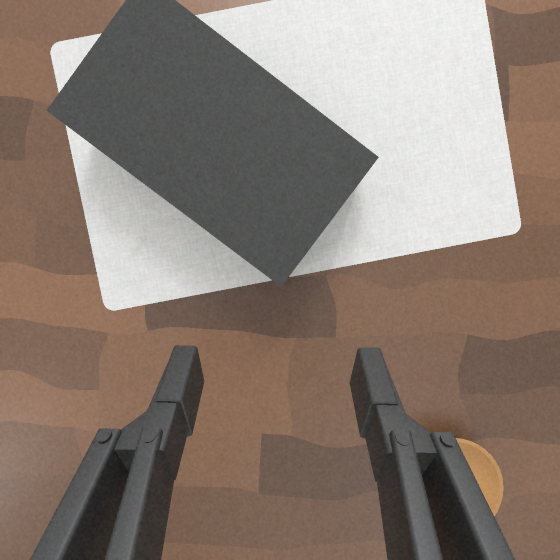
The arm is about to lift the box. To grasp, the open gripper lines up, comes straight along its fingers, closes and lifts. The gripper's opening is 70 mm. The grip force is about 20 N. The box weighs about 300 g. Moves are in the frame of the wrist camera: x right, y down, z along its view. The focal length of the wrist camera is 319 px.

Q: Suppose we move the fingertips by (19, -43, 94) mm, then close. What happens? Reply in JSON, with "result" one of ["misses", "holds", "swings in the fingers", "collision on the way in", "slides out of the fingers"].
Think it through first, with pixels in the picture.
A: Open fingertips: (257, 274) and (349, 275)
Their height above the table: 34 mm
Way in: a finger hits the box at (254, 266).
Answer: {"result": "collision on the way in"}
